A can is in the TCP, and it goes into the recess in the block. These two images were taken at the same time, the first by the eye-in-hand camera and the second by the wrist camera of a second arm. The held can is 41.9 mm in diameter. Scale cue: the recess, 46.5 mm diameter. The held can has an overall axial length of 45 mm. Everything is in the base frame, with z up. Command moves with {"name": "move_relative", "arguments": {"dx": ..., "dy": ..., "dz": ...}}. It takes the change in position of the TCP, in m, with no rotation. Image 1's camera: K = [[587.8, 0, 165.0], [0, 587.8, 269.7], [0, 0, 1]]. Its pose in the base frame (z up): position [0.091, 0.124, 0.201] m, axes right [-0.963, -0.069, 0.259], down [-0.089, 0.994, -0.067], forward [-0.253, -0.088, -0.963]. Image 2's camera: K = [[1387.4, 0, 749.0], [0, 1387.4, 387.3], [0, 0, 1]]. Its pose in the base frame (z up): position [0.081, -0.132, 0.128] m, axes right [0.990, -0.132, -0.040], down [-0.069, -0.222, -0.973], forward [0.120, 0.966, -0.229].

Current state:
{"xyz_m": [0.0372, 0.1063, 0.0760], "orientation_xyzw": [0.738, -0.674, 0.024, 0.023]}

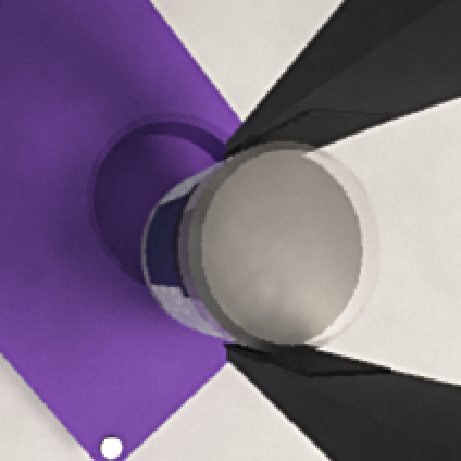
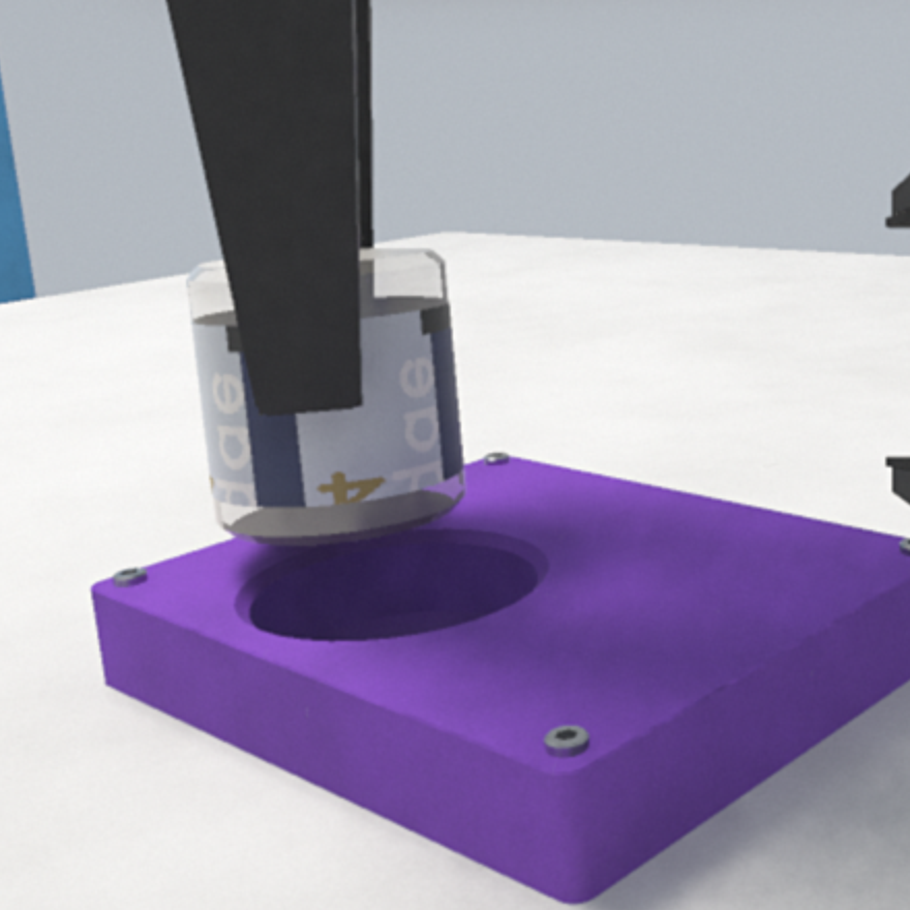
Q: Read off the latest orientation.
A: [0.738, -0.674, 0.024, 0.023]
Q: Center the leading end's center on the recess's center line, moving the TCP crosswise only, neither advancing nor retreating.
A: {"name": "move_relative", "arguments": {"dx": 0.0095, "dy": -0.0144, "dz": 0.0000}}
